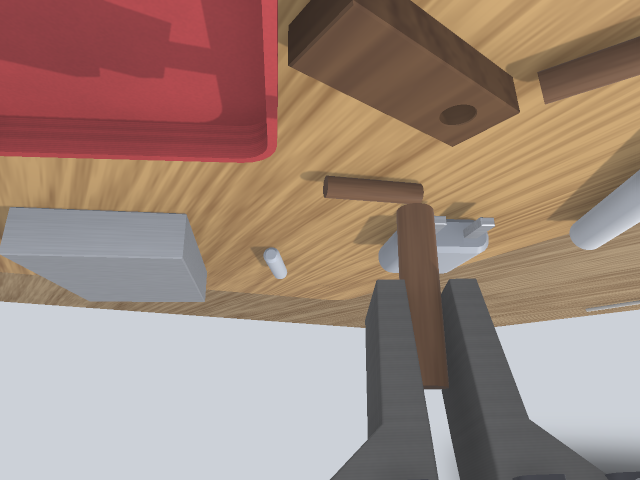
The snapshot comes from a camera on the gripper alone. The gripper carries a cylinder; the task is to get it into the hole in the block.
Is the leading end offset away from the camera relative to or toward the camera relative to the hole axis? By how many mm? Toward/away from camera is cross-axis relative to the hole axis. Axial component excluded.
Toward, 4.0 mm
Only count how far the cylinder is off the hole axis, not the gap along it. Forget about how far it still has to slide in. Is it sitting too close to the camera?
Yes
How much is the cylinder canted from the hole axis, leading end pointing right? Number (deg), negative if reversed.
+1.4
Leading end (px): (414, 211)
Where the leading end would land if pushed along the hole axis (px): (405, 116)
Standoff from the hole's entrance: 25.2 mm
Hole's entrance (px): (457, 116)
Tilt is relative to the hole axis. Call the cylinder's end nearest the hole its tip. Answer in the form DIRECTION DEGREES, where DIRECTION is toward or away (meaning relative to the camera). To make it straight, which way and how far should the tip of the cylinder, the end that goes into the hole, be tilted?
toward 6.2
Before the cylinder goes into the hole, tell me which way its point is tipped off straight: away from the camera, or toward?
Away
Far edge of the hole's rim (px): (457, 125)
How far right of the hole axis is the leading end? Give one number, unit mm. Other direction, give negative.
-12.4
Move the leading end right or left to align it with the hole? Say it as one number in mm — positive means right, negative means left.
+12.4
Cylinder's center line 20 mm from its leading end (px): (420, 297)
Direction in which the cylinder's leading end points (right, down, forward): [0.03, -0.90, 0.43]
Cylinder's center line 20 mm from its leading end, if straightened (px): (423, 299)
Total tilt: 6.4 deg
